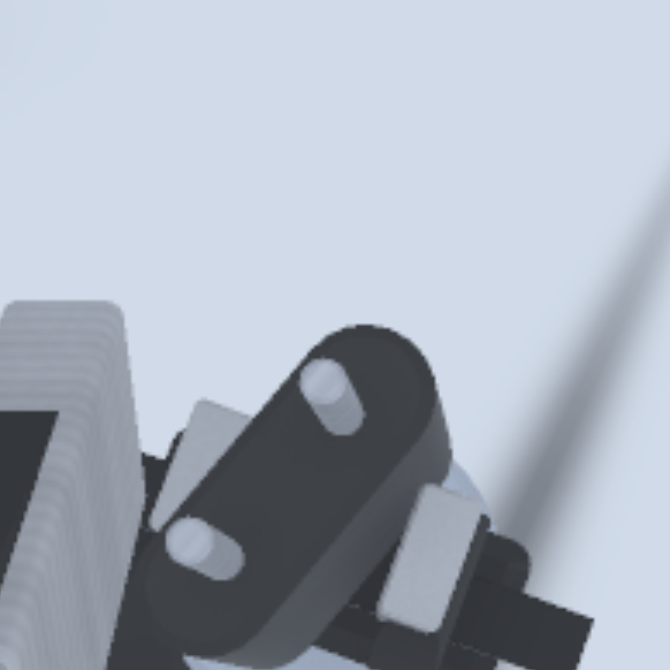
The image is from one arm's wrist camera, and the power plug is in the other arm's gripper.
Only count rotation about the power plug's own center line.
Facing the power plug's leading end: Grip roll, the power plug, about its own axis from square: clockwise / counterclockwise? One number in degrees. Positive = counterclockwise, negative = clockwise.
-19
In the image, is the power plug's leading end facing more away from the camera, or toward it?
toward
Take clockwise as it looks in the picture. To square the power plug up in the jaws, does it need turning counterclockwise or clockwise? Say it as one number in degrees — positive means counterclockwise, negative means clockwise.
+19
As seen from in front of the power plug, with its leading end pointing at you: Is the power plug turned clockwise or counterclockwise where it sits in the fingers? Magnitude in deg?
clockwise, 19 degrees
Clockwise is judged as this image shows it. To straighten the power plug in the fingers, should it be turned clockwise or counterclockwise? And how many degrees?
counterclockwise, 19 degrees
